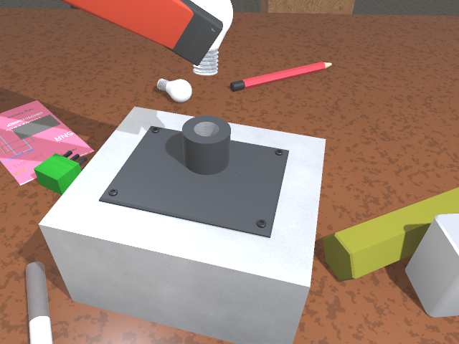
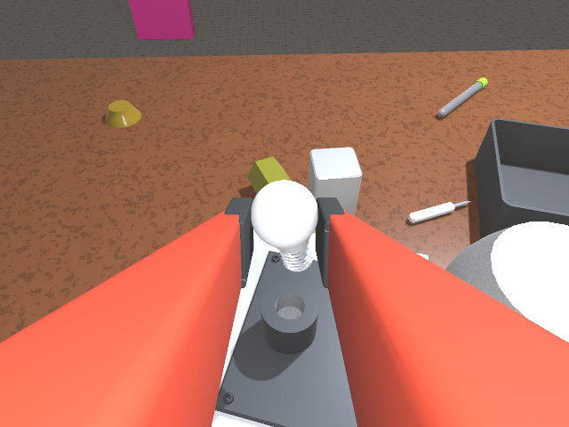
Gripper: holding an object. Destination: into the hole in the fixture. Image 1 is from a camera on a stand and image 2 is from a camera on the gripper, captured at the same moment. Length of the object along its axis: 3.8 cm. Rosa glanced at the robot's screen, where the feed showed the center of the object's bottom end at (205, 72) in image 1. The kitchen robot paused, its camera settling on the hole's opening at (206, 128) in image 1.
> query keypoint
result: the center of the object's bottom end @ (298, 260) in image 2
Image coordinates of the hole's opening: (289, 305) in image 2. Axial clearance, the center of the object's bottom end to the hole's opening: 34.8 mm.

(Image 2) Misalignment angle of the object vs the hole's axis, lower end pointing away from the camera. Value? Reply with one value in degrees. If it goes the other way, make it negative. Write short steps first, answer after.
Lower end at (298, 260)
30 mm back along its center line: (282, 206)
If it were straight, that would be at (300, 206)
The difference has a component of 0.6 px away from the camera
At about 2.13 px/mm, that's 0.6 / 2.13 = 0.3 mm
Its back end leans asin(0.3 / 30) = 1° that way, so its lower end points towards the camera
=> -1
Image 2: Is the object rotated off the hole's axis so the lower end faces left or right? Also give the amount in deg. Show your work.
Lower end at (298, 260)
30 mm back along its center line: (282, 206)
If it were straight, that would be at (300, 206)
The difference has a component of 18.5 px left
At about 2.97 px/mm, that's 18.5 / 2.97 = 6.2 mm
Its back end leans asin(6.2 / 30) = 12° that way, so its lower end points right
=> 12° right
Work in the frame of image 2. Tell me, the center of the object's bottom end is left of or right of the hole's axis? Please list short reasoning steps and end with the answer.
Lower end at (298, 260), hole at (289, 305)
Gap along the axis ≈ 34.8 mm
Pushed straight in, it lands at (296, 306)
Its miss has a component of 6.6 px right
Scale that way ≈ 2.21 px/mm
Offset = 6.6 / 2.21 = 3.0 mm
=> Right
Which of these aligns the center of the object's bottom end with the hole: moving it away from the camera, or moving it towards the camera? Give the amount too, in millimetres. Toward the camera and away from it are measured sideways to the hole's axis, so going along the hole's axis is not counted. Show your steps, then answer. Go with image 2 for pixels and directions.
Image 2: lower end at (298, 260), hole at (289, 305)
Image 1: lower end at (205, 72), hole at (206, 128)
Let g be the gap along the axis, d the offset away from image 2's camera, and s the offset to the right in image 2
s ≈ 3.0 mm
In image 2 it looks 17.5 mm out along the axis: 0.51 g + 0.86 d - 0.01 s = 17.5
In image 1 it looks 26.6 mm out along the axis: 0.81 g - 0.05 d - 0.58 s = 26.6
Solving: g = 35.0 mm, d = -0.4 mm
=> 0.4 mm away
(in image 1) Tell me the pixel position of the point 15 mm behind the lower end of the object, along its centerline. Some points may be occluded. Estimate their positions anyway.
(205, 39)
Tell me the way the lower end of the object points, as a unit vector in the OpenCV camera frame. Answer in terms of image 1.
[-0.05, 0.87, 0.49]
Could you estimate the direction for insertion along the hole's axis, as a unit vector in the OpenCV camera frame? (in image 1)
[-0.04, 0.75, 0.66]
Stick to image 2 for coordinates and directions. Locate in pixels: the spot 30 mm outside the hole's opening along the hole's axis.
(290, 266)
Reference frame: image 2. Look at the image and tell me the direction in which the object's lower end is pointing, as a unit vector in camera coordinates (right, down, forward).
[0.21, 0.68, 0.70]
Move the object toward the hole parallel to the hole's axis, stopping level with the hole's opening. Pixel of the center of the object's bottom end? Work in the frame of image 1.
(205, 132)
